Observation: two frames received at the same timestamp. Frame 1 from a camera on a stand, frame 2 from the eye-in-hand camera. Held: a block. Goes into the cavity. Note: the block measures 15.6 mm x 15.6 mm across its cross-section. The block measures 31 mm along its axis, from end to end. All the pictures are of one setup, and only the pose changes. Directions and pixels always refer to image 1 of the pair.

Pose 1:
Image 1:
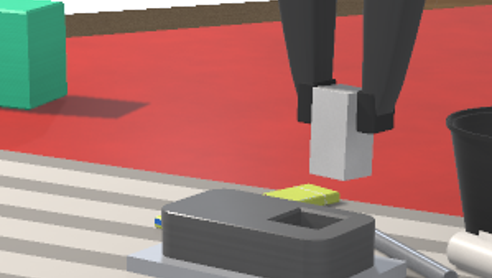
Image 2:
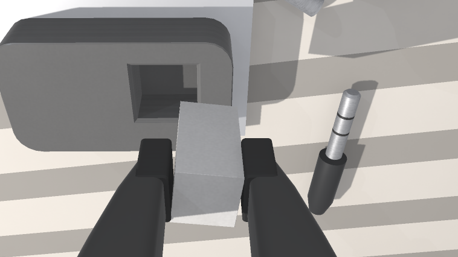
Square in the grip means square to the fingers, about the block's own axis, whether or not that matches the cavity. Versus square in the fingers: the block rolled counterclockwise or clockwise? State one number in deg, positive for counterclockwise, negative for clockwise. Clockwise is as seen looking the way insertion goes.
-7
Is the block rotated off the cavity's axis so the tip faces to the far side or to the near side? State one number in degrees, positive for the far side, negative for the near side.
-3

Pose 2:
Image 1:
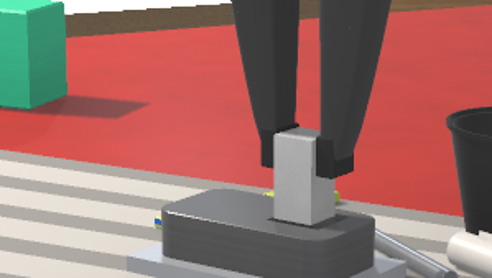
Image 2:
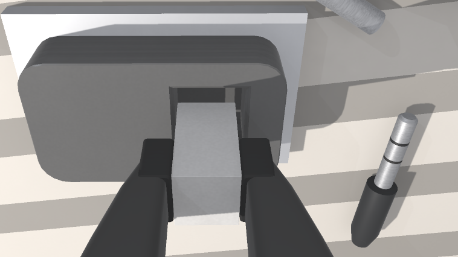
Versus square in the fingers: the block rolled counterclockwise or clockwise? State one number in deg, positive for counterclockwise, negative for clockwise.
0
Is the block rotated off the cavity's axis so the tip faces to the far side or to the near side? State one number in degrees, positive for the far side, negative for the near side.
0

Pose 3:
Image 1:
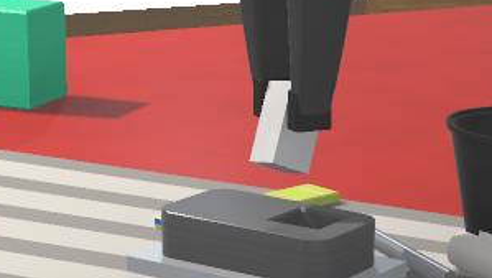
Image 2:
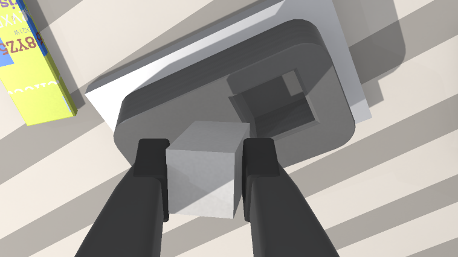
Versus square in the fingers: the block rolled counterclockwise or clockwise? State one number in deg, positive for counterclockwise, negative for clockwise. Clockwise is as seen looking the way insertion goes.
0
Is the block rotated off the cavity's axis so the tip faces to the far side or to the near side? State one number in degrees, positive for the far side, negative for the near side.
-21

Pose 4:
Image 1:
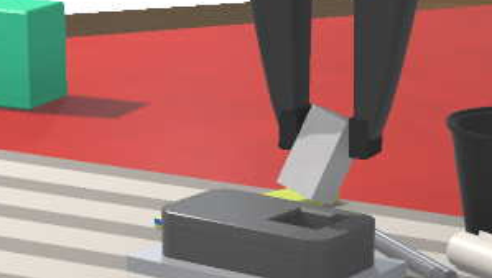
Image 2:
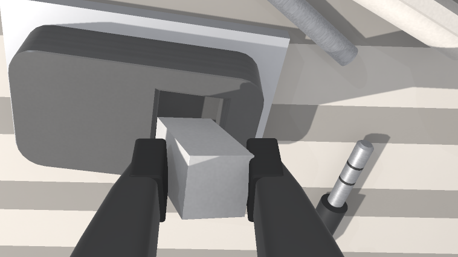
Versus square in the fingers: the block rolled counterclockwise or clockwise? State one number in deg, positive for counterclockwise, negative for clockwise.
-7
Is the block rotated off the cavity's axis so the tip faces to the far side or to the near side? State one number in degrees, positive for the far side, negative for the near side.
-8

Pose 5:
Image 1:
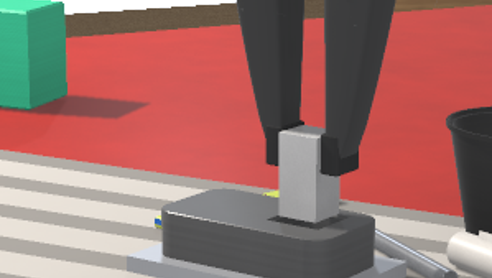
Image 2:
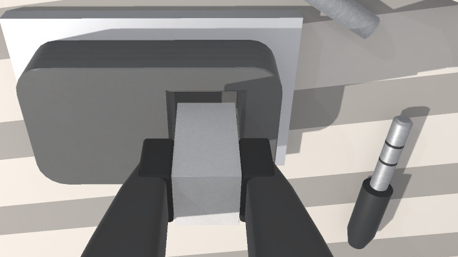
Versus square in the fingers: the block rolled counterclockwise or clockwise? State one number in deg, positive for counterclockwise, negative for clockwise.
0
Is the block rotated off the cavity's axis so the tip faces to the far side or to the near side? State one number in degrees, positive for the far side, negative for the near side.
0

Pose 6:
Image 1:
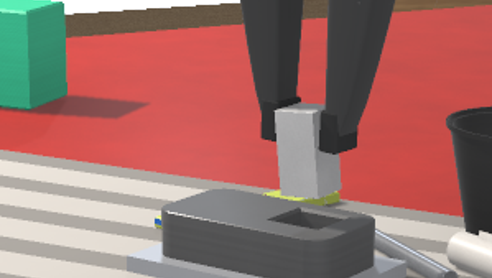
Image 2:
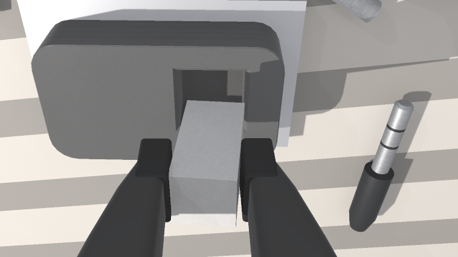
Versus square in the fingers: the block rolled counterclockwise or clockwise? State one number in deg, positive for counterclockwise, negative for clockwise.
+1
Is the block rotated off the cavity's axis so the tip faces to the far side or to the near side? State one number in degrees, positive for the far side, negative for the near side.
-1
